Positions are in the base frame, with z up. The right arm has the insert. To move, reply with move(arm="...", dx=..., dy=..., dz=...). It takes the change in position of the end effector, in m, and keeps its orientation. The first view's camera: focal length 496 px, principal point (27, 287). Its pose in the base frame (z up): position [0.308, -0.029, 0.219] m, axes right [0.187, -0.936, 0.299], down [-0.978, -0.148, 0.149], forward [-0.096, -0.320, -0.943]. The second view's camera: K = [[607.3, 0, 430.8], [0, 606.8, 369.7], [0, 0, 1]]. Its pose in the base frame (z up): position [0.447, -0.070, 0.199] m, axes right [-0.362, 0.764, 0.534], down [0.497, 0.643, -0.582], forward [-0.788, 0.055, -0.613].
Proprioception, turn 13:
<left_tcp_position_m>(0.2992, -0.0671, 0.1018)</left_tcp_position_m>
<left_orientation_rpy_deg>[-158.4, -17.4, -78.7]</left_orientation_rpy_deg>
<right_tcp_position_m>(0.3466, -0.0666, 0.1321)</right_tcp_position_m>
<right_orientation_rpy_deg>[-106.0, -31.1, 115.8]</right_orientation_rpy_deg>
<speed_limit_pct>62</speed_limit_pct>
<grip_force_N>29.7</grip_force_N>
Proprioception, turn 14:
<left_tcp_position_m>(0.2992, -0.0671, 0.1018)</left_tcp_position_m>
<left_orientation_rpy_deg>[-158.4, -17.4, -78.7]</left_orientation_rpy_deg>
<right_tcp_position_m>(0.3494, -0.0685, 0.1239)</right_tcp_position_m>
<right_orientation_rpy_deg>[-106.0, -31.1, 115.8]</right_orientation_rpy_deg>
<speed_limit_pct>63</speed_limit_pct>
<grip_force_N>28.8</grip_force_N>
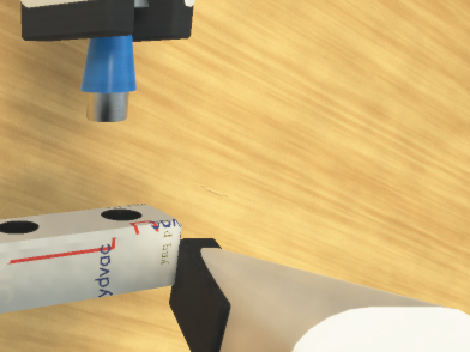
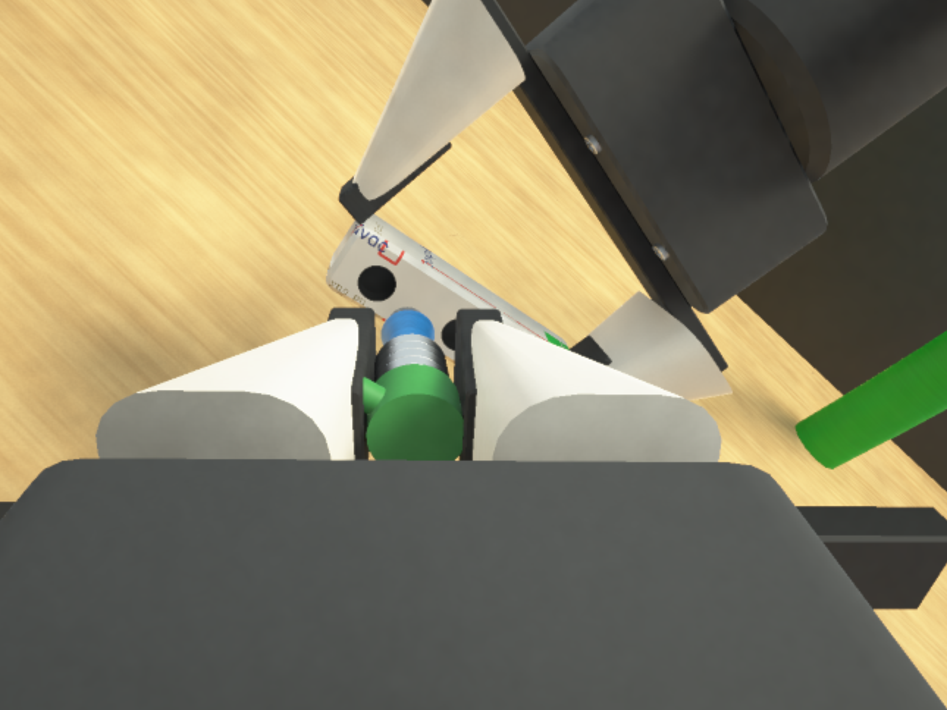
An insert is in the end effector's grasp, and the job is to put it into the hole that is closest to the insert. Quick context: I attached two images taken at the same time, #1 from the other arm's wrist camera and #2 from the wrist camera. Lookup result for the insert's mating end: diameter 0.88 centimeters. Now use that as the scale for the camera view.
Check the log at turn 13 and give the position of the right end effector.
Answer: (0.3466, -0.0666, 0.1321)
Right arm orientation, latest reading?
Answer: [-106.0, -31.1, 115.8]
